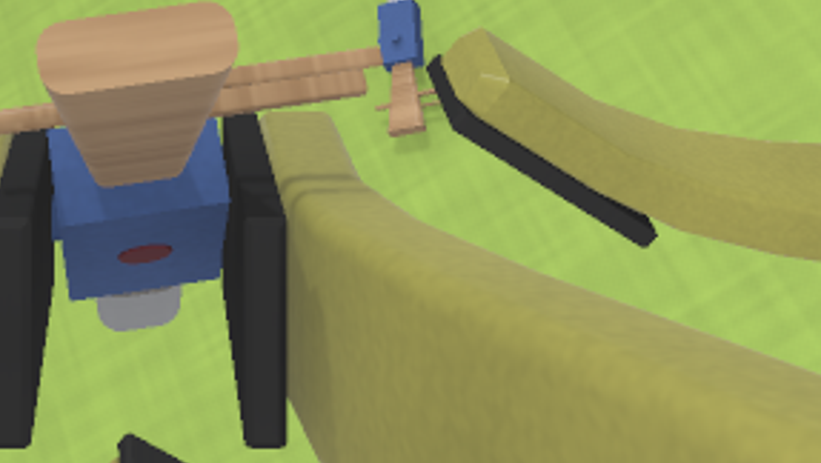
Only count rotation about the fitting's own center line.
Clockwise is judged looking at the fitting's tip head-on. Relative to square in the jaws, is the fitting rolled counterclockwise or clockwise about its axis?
Clockwise
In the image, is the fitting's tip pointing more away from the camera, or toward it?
Away
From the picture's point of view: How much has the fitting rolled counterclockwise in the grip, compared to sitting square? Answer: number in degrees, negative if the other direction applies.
8.5
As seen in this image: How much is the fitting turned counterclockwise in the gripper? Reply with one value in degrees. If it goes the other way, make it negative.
8.5
